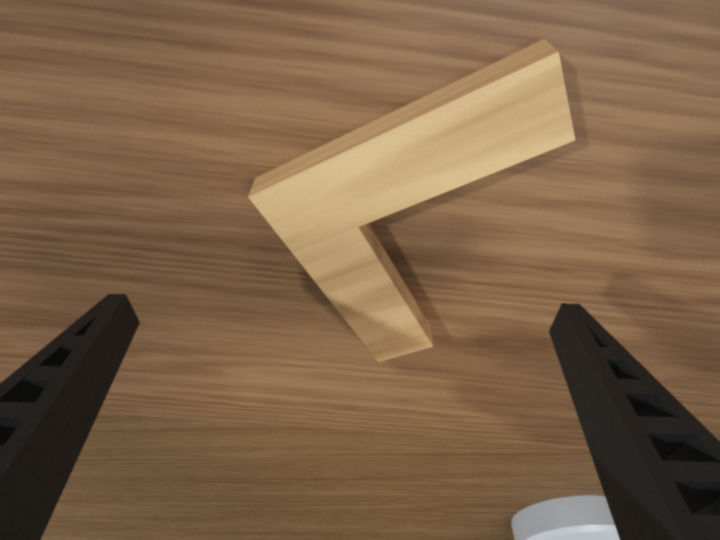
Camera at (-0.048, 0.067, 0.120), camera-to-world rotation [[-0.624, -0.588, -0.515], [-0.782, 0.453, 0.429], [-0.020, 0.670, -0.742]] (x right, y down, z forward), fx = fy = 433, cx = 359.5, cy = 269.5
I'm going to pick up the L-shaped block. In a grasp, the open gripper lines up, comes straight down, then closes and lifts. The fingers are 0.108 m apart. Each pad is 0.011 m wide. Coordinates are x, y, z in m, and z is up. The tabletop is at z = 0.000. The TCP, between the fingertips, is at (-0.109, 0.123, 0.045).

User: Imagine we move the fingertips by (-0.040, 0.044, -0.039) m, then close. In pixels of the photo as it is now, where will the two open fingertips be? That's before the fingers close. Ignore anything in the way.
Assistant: (199, 336) and (460, 341)

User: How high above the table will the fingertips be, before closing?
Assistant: 0.006 m

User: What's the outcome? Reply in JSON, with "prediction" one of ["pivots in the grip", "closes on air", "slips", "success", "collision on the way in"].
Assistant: {"prediction": "success"}
